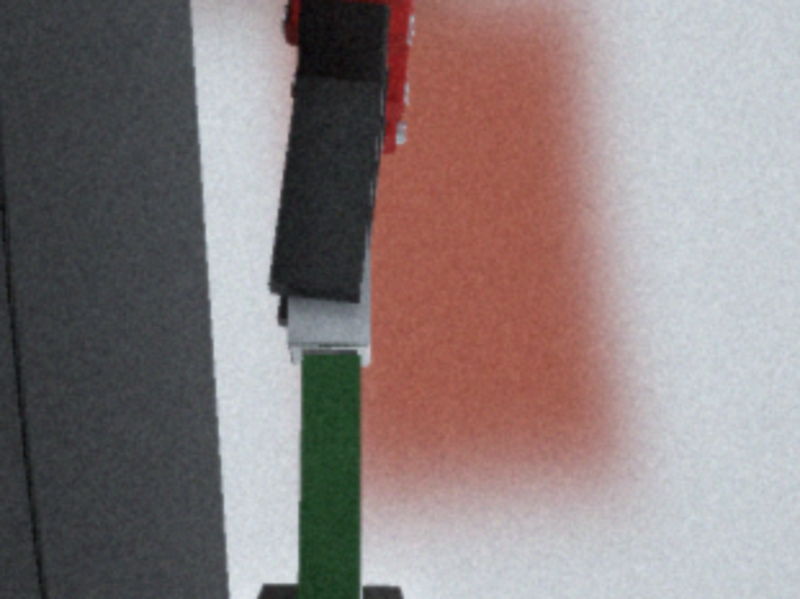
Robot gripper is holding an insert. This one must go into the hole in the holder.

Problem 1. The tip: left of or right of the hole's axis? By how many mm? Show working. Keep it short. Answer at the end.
Tip at (332, 363), hole at (329, 356)
Gap along the axis ≈ 3.5 mm
Pushed straight in, it lands at (332, 339)
Its miss has a component of 2.7 px right
Scale that way ≈ 6.73 px/mm
Offset = 2.7 / 6.73 = 0.4 mm
Answer: right, 0.4 mm

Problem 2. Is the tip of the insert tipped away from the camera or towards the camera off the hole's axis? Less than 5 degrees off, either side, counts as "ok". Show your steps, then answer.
If it were straight, the insert would be seen about 76° from end-on
It's seen about 73° from end-on
Its back end leans 76 - 73 = 3° towards the camera, so its tip points away from the camera
Answer: ok

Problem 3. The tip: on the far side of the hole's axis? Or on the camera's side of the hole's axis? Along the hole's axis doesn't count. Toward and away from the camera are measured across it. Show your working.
Tip at (332, 363), hole at (329, 356)
Gap along the axis ≈ 3.5 mm
Pushed straight in, it lands at (332, 339)
Its miss has a component of 16.4 px towards the camera
Scale that way ≈ 1.74 px/mm
Offset = 16.4 / 1.74 = 9.4 mm
Answer: camera's side

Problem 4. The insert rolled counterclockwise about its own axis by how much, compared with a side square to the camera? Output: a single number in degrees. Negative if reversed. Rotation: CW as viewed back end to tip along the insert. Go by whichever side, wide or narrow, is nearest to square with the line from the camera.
2
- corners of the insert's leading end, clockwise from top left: (301, 354), (361, 354), (361, 371), (304, 371)
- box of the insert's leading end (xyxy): [301, 354, 361, 371]
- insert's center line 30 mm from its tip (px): (330, 578)
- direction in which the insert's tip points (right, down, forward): [0.02, -0.92, 0.38]
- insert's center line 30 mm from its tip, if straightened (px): (329, 579)
